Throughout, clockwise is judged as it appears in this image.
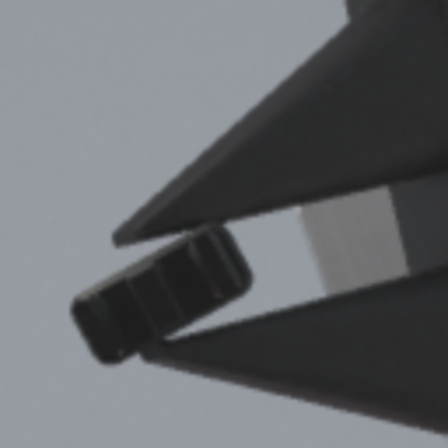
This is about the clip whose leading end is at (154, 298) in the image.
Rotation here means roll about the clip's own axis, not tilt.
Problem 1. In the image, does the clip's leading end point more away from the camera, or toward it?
toward

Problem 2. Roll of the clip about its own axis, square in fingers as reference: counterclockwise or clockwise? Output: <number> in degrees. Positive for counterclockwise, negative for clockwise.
+15
